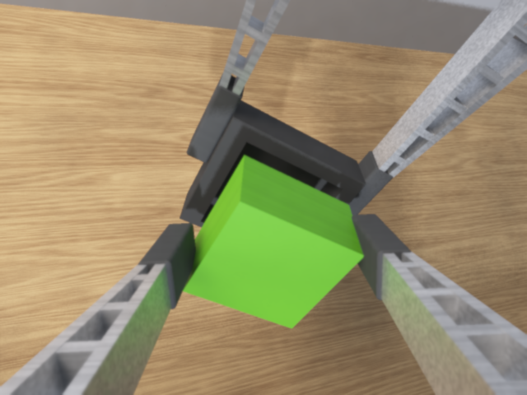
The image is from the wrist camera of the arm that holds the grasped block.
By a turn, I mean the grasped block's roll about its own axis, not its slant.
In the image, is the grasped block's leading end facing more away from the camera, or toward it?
away
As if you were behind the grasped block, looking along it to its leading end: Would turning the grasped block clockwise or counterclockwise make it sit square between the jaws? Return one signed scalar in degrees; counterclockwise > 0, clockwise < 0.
+32
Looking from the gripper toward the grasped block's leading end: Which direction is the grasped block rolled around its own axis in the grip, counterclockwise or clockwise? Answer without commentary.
clockwise
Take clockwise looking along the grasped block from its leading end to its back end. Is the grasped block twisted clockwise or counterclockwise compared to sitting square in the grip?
counterclockwise
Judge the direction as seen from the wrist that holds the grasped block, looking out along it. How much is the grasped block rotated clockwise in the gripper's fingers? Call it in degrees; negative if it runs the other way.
+32
